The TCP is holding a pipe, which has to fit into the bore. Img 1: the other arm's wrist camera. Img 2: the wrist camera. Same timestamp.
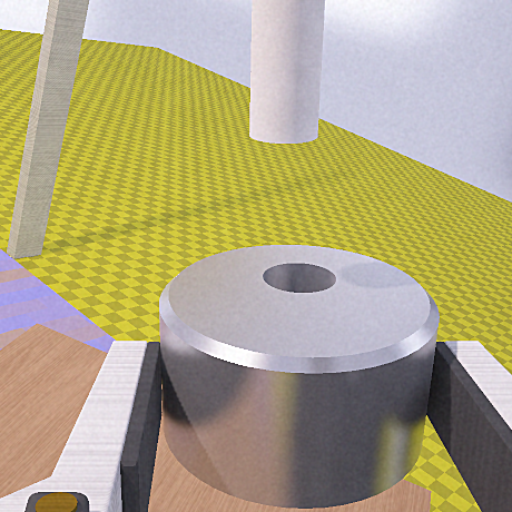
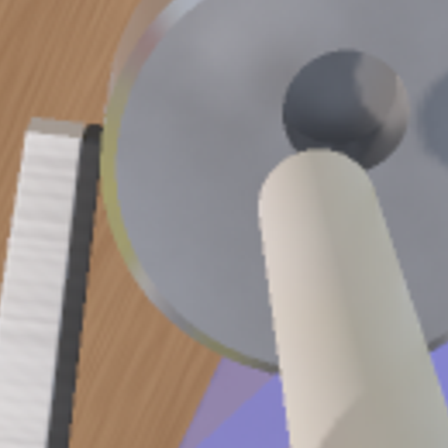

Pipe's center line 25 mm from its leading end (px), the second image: (335, 283)
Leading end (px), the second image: (317, 206)
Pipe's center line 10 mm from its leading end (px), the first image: (285, 74)
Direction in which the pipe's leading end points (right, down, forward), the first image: [0.00, 0.92, 0.40]

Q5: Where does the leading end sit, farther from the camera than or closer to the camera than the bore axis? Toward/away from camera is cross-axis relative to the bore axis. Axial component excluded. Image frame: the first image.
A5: Closer

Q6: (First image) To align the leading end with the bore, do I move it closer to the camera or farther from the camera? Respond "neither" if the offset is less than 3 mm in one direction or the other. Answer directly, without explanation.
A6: Farther
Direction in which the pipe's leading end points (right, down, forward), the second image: [-0.01, -0.29, 0.96]
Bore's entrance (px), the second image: (346, 112)

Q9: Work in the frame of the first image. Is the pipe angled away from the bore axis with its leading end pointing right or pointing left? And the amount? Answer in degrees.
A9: 0°
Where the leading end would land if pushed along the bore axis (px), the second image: (302, 140)
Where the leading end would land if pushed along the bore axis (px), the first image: (277, 285)
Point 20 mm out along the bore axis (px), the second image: (360, 157)
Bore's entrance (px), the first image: (299, 277)

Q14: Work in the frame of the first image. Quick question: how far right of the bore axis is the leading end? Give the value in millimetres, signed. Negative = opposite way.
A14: -3.9
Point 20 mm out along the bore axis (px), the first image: (304, 173)
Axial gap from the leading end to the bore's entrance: 27.7 mm
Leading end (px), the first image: (283, 135)

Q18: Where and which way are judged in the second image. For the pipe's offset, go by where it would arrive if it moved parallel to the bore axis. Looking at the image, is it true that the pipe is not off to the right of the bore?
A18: Yes

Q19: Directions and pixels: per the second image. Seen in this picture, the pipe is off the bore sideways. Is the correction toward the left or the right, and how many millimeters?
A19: Toward the right, 4.7 mm
